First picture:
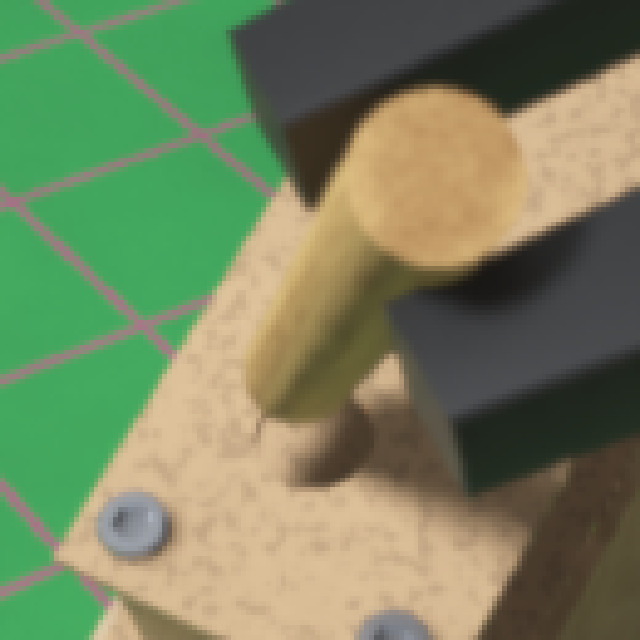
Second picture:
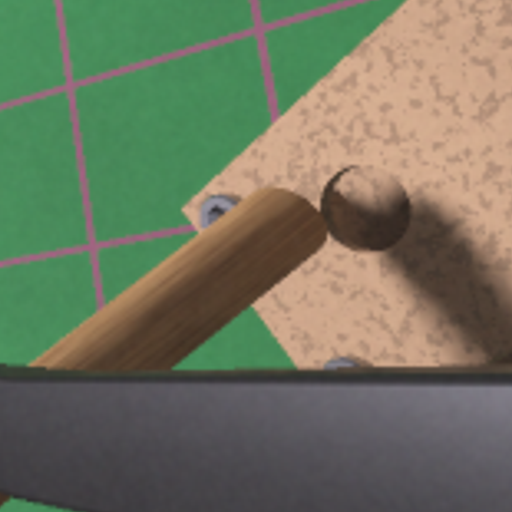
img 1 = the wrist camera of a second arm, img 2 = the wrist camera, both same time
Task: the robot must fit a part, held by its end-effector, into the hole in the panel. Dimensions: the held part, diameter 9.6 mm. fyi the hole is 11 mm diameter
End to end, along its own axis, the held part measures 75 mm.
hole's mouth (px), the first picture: (314, 435)
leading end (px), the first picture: (298, 370)
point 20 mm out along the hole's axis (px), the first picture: (285, 328)
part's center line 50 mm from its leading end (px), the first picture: (375, 263)
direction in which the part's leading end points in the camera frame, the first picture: [0.01, 0.09, 1.00]
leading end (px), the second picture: (284, 221)
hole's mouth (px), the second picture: (363, 209)
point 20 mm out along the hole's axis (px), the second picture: (232, 229)
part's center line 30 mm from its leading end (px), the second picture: (113, 355)
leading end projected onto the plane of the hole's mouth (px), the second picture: (365, 208)
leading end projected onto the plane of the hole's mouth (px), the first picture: (316, 434)
